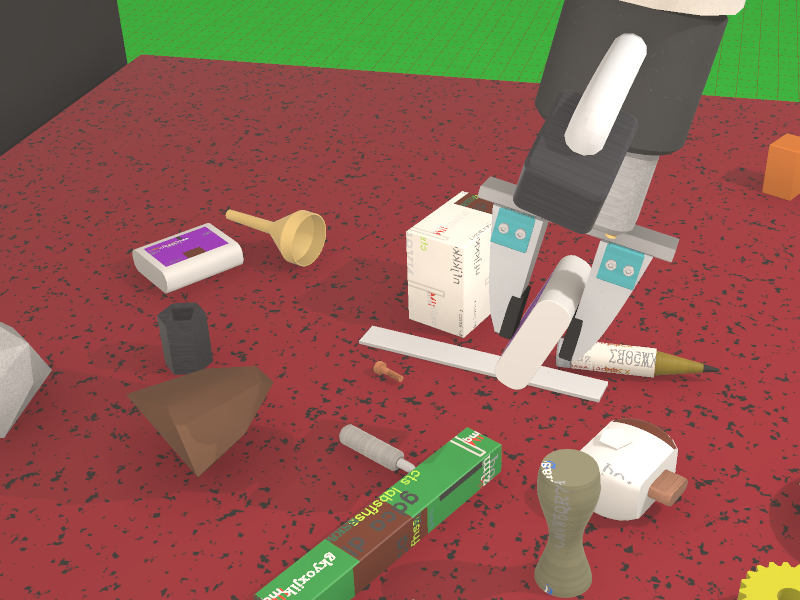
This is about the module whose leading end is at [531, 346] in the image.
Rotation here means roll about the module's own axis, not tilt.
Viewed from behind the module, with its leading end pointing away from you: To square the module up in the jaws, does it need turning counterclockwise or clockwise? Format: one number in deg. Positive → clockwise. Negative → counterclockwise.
+14.8
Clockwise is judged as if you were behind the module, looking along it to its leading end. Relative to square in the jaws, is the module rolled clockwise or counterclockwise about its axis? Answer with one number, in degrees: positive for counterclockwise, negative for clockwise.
+14.8
